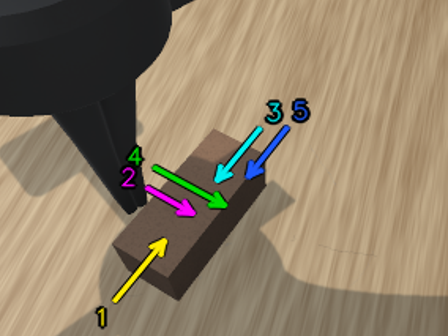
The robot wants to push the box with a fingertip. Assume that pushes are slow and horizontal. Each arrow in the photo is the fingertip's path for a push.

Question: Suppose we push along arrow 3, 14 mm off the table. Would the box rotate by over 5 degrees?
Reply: No
